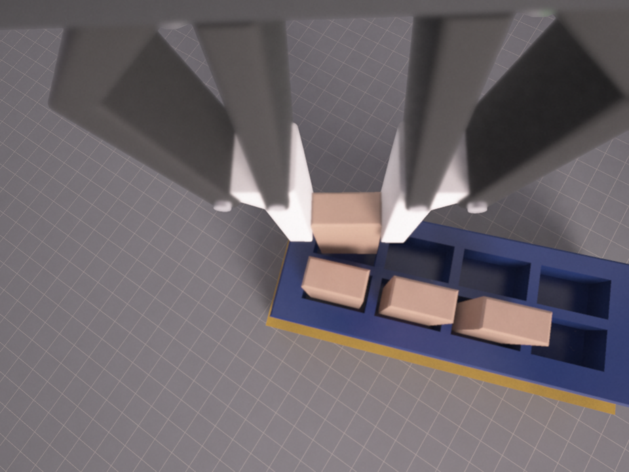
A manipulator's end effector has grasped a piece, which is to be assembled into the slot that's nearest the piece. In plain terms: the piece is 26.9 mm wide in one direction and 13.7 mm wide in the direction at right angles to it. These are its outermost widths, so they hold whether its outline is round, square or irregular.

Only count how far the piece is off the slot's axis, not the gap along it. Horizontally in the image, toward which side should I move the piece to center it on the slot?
The left.

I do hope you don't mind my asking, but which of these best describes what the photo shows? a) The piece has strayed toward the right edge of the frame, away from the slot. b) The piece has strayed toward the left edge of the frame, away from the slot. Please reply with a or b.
a

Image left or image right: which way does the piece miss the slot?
Image right

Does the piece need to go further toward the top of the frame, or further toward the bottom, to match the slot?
Further toward the top

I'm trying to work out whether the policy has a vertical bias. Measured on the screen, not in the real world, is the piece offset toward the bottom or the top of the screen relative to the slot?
Bottom

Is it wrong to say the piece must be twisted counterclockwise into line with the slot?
Yes

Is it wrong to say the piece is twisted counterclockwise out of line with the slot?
No

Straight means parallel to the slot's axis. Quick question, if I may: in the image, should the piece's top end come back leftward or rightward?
It should come back 2° rightward.
